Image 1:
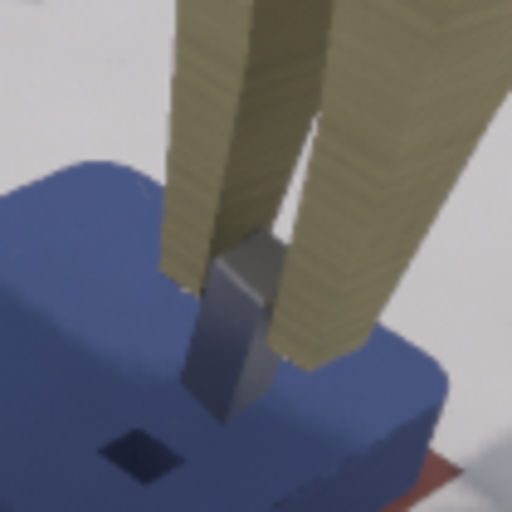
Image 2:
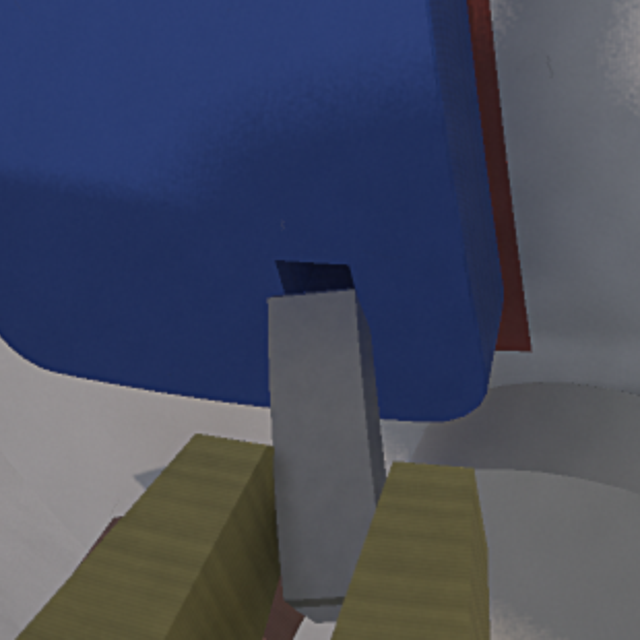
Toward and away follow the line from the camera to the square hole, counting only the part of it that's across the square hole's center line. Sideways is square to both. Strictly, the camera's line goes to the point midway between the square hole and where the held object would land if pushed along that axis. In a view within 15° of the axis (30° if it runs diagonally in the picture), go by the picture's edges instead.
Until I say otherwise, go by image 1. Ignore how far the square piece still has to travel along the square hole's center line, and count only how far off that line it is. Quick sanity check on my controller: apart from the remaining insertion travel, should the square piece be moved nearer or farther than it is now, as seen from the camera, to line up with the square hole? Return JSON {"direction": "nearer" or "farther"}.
{"direction": "nearer"}

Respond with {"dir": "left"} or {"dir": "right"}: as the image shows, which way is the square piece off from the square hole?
{"dir": "right"}

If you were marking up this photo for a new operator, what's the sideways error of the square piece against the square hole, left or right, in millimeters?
Right, 7.7 mm

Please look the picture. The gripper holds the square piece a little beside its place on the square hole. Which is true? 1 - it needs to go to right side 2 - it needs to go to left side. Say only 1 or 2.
2

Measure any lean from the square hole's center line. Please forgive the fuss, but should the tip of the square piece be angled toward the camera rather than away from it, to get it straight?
Yes

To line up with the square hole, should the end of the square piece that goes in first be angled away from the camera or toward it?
toward

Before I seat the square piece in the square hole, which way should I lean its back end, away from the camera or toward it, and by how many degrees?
Away from the camera, by 24.4 degrees.
